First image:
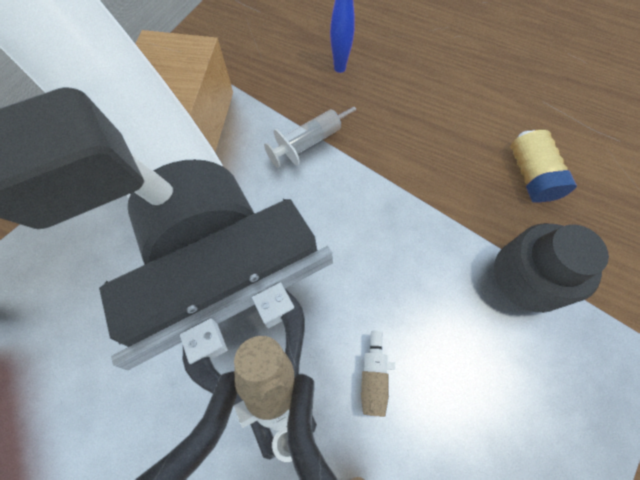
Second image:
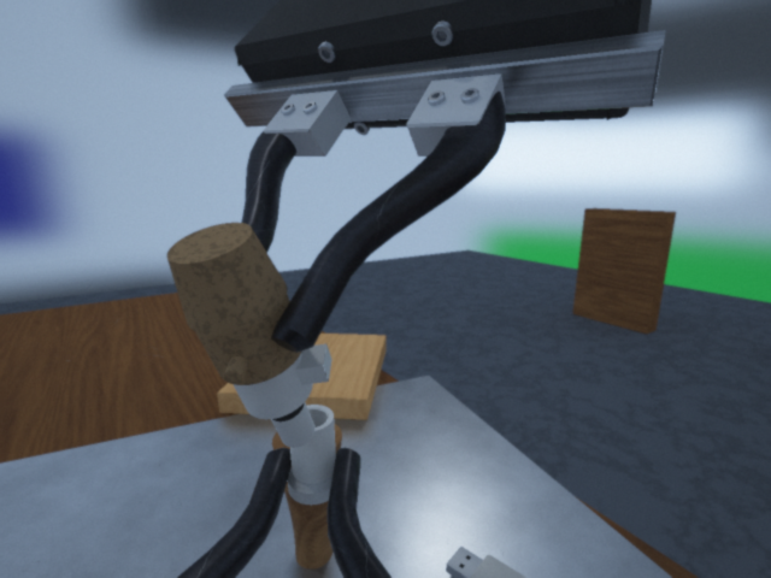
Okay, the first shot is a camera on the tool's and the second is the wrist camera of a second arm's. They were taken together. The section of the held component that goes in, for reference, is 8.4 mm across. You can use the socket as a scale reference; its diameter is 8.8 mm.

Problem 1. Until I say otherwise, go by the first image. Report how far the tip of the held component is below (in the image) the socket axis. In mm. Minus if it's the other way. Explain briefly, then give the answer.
Tip at (278, 419), socket at (287, 444)
Gap along the axis ≈ 2.2 mm
Pushed straight in, it lands at (279, 419)
Its miss has a component of 24.7 px up in the image
Scale that way ≈ 2.79 px/mm
Offset = 24.7 / 2.79 = 8.9 mm
Answer: -8.9
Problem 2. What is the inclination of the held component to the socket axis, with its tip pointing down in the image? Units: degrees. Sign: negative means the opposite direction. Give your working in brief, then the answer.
Tip at (278, 419)
50 mm back along its center line: (260, 362)
If it were straight, that would be at (254, 422)
The difference has a component of 60.6 px up in the image
At about 3.74 px/mm, that's 60.6 / 3.74 = 16.2 mm
Its tail end leans asin(16.2 / 50) = 19° that way, so its tip points down in the image
Answer: 19
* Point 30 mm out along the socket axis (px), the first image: (276, 451)
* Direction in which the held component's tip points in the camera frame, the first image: [0.02, 0.71, 0.71]
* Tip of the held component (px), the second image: (298, 433)
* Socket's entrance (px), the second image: (310, 417)
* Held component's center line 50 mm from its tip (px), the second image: (218, 258)
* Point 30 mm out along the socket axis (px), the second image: (303, 313)
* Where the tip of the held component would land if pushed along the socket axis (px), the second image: (299, 440)
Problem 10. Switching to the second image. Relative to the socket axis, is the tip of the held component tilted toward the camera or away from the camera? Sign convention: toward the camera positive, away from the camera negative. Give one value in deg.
-14
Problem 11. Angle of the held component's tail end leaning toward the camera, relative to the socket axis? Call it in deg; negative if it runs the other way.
14
